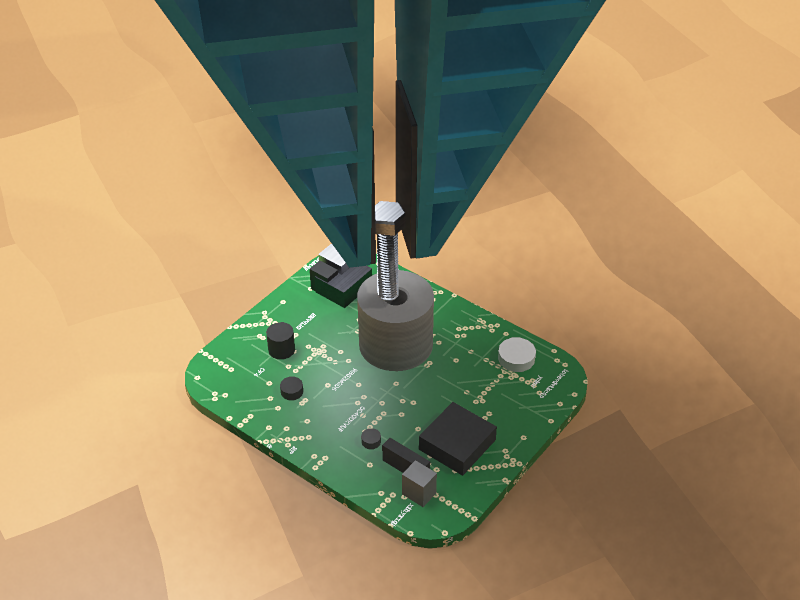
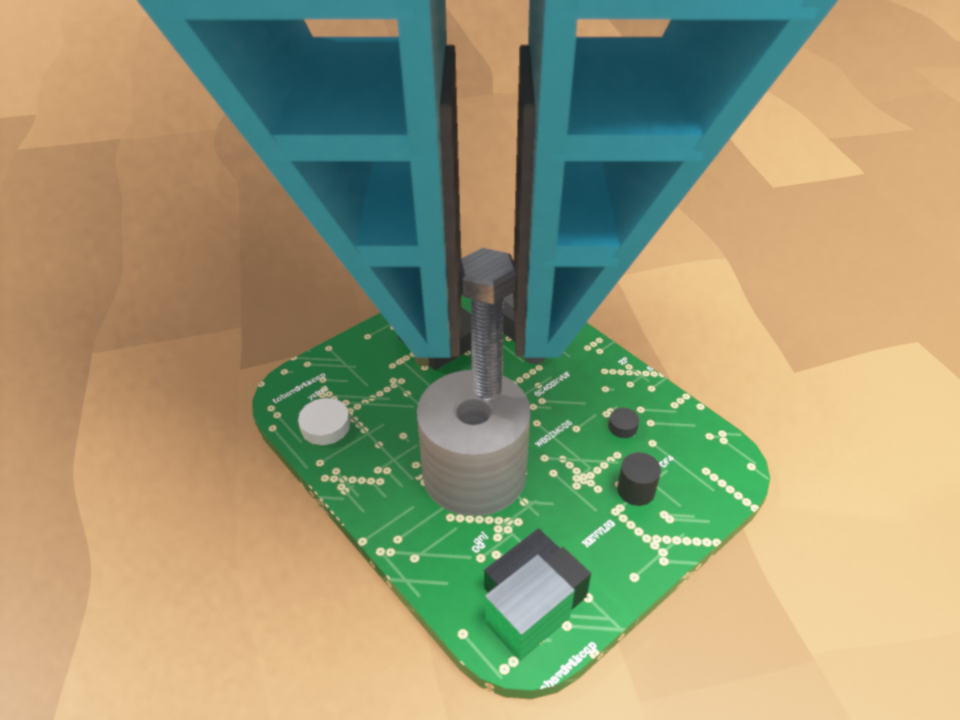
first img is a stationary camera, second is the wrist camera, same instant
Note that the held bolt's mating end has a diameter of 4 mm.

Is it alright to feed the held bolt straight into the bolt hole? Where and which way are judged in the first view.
No. Shift the held bolt 1.4 mm right and 1.9 mm away from the camera. Then slide it straight in.

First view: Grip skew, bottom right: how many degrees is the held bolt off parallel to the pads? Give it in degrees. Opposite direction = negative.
0
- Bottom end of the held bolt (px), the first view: [388, 294]
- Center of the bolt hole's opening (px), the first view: [395, 295]
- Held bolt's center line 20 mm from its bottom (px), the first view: [387, 213]
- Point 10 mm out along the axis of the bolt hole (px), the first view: [395, 257]
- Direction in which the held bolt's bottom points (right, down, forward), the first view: [0.00, 0.72, 0.69]
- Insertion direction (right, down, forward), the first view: [0.00, 0.72, 0.69]
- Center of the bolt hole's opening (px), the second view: [473, 410]
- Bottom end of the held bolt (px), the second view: [487, 389]
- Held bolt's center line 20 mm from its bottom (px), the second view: [487, 267]
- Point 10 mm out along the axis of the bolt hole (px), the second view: [472, 355]
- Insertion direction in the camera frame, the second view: [0.00, 0.71, 0.70]
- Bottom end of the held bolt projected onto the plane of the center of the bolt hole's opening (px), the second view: [487, 401]
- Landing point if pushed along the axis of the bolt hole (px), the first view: [388, 302]

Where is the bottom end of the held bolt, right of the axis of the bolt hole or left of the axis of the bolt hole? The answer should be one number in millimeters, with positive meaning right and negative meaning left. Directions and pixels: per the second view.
1.8

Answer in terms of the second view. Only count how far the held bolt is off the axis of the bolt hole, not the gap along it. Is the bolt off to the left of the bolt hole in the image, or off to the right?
It's off to the right.
